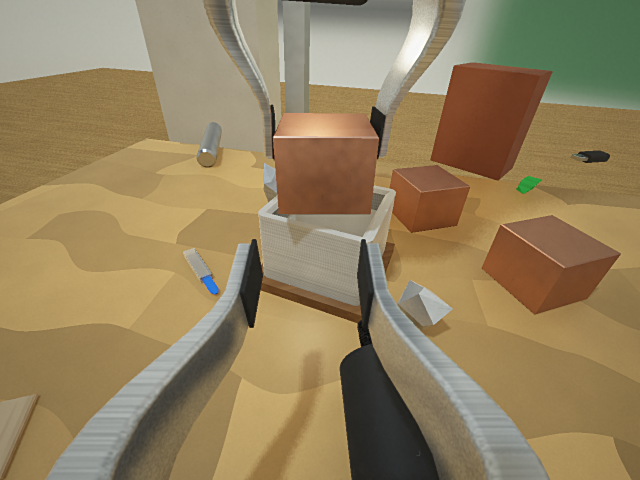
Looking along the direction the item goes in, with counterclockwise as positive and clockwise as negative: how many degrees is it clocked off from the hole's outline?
22.6°

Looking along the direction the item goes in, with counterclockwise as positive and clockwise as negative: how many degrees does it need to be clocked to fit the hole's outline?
-22.6°

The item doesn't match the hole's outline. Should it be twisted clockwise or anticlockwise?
clockwise

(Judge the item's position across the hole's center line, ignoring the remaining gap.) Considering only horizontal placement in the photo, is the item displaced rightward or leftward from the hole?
It's displaced leftward.

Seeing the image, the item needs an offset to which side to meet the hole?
The right

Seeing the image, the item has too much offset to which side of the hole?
The left

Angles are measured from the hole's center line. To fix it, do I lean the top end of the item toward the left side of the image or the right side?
Right side

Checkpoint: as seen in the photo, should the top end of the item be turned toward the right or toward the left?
right

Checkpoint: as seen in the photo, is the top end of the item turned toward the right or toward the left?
left

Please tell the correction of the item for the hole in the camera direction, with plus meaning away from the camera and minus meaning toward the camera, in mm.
+11 mm

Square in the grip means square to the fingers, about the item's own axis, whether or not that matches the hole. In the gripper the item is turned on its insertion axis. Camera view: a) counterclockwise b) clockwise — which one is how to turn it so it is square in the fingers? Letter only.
a

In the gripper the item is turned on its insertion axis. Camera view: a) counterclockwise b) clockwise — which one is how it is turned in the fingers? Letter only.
b
